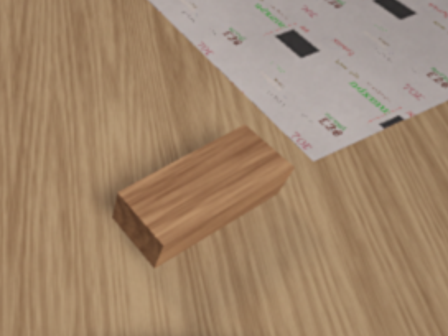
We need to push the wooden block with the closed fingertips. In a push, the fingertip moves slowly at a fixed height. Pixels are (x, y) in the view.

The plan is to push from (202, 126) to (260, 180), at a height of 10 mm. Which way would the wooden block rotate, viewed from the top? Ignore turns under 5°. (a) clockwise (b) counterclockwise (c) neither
a
